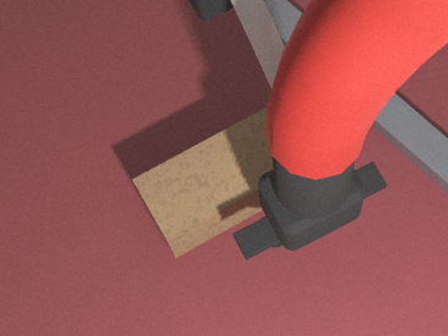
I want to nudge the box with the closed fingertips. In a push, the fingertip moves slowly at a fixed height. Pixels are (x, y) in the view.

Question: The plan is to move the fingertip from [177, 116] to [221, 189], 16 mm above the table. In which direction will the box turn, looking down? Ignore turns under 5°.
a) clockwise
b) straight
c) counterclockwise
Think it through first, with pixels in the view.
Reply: In the view, it goes mostly down.
The center of mass is at [220, 184].
The push's line passes through the center of mass.
Pushing down, through the center of mass, slides it with almost no turn.
Answer: b
